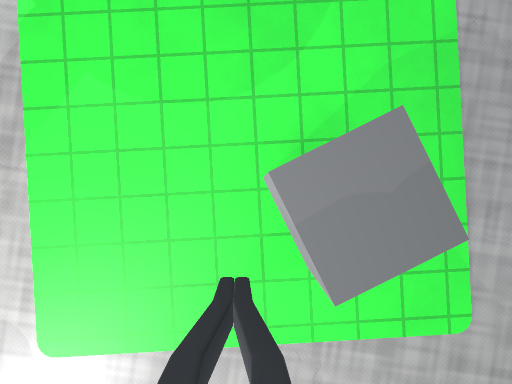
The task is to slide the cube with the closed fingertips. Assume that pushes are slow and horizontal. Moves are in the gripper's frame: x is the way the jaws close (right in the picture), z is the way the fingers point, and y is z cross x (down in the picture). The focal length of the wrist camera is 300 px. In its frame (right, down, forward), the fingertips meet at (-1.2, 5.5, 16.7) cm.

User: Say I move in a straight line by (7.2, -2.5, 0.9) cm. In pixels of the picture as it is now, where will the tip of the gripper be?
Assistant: (364, 243)

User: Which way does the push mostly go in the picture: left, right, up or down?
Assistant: right

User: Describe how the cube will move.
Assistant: It slides, and turns counterclockwise by about 45° (seen from above).
